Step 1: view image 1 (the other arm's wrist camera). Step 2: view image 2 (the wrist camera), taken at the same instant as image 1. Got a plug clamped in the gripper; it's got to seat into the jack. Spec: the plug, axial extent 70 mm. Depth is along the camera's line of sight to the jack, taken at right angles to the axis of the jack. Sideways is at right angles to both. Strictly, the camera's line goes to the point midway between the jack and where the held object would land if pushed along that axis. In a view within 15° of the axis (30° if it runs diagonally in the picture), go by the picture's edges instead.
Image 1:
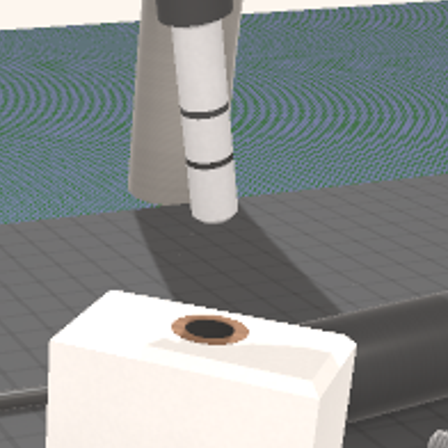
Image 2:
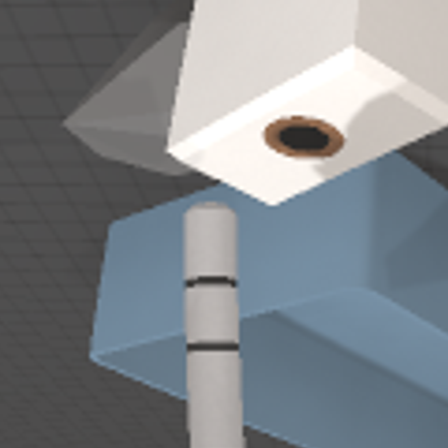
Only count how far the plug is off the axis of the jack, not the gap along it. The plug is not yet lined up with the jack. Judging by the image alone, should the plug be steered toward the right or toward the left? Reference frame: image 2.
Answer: Toward the right
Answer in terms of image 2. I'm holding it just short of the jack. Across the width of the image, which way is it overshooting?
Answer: To the left.
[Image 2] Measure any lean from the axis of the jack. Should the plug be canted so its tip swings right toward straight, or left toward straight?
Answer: Right
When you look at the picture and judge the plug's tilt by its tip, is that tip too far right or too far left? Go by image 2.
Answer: The tip is too far left.
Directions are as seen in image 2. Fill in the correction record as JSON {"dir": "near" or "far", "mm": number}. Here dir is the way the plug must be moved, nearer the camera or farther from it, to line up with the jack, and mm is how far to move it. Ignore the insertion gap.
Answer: {"dir": "far", "mm": 3}
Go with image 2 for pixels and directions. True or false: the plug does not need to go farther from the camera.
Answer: False
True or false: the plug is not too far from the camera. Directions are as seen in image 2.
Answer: True
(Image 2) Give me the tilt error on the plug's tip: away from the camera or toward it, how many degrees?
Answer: Toward the camera, 13°
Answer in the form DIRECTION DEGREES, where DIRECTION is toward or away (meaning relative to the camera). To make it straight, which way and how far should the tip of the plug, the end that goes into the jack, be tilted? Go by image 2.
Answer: away 13
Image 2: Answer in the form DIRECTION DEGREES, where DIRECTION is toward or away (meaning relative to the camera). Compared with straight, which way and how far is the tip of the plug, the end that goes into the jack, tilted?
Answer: toward 13
